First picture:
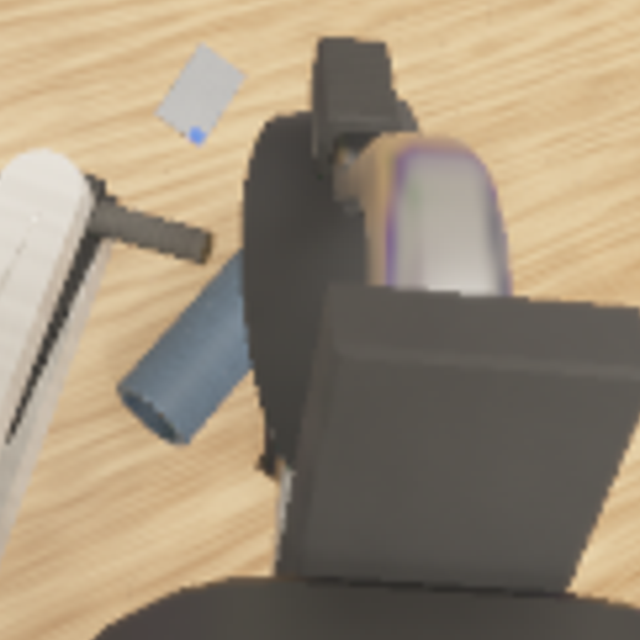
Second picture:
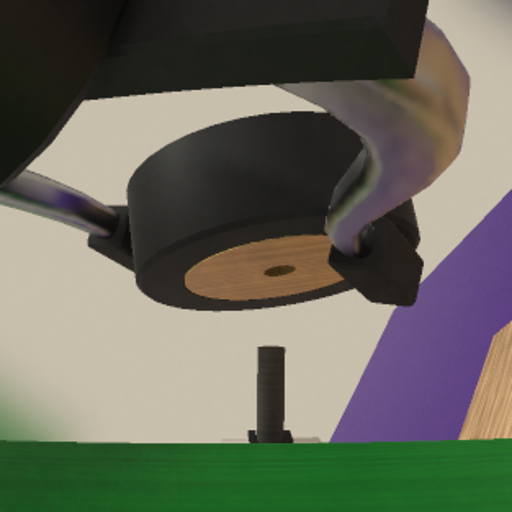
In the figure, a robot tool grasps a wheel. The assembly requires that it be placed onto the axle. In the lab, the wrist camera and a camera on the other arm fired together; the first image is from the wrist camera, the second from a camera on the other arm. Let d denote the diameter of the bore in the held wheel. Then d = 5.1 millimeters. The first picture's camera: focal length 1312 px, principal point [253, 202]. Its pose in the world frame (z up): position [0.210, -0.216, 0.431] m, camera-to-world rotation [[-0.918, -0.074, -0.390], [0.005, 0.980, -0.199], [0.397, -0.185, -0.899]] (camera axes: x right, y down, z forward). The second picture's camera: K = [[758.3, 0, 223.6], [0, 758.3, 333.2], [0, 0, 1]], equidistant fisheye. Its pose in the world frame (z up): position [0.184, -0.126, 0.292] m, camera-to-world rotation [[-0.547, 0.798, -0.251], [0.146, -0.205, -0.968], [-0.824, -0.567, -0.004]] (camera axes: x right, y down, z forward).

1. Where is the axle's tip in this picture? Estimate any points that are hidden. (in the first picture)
[207, 248]
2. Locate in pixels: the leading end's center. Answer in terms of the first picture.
[296, 299]
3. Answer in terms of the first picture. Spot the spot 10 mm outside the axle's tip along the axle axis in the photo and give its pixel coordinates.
[284, 270]
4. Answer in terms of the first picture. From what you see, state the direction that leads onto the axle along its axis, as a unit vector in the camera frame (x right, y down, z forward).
[-0.93, -0.25, 0.27]
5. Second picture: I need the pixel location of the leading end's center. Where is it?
[279, 270]
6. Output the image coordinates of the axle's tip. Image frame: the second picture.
[271, 347]
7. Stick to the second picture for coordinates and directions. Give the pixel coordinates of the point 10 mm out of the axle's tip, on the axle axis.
[271, 285]
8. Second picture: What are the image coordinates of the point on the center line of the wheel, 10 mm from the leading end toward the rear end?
[270, 211]
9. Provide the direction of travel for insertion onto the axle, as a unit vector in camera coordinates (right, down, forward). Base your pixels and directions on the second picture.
[0.00, 0.99, 0.10]
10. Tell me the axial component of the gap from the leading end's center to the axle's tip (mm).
12
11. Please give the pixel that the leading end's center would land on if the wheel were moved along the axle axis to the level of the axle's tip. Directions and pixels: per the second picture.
[279, 349]
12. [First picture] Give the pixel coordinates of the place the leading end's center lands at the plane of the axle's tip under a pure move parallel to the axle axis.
[202, 272]
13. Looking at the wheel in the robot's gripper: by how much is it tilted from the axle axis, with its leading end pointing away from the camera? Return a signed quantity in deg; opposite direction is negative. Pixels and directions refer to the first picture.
4
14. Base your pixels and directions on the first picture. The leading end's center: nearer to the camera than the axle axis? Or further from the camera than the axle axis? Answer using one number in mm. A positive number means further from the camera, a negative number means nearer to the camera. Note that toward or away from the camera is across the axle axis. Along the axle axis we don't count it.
0
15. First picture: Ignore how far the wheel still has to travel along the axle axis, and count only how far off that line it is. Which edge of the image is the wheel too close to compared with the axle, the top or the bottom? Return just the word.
bottom
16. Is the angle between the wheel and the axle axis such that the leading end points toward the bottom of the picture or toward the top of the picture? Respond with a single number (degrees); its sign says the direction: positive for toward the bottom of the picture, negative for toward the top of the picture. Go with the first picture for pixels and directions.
20
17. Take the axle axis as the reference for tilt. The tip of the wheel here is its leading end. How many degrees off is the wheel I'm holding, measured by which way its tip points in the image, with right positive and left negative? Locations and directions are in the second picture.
9°
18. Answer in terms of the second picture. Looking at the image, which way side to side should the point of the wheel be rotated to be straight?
Left
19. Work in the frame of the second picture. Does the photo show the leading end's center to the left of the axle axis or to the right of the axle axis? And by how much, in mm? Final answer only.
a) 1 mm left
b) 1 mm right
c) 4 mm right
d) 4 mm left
b
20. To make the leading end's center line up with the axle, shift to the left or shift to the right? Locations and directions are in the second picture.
left
